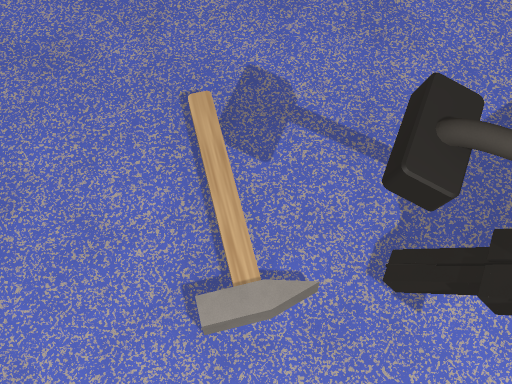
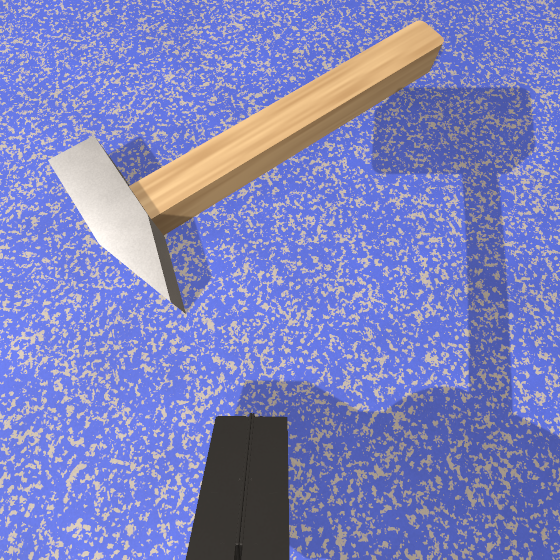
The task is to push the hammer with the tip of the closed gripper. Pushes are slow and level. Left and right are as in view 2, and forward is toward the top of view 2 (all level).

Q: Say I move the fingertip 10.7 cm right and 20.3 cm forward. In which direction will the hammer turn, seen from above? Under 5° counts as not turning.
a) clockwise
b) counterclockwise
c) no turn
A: c

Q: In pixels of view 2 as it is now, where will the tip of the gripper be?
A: [457, 27]

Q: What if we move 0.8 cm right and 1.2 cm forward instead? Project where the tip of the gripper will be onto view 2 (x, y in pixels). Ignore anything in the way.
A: [275, 394]
